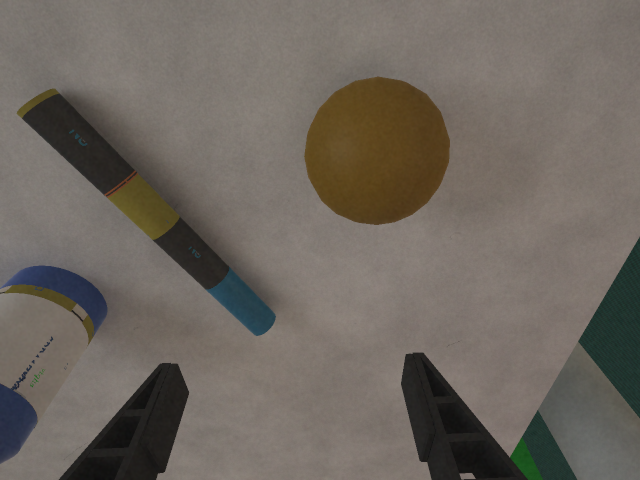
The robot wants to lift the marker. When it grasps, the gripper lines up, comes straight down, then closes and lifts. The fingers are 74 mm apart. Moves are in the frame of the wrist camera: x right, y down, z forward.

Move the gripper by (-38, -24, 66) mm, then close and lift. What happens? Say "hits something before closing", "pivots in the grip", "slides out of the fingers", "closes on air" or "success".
success

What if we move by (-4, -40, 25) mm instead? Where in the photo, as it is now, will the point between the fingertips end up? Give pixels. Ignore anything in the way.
(288, 253)

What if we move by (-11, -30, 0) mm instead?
(261, 285)

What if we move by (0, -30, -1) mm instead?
(293, 284)
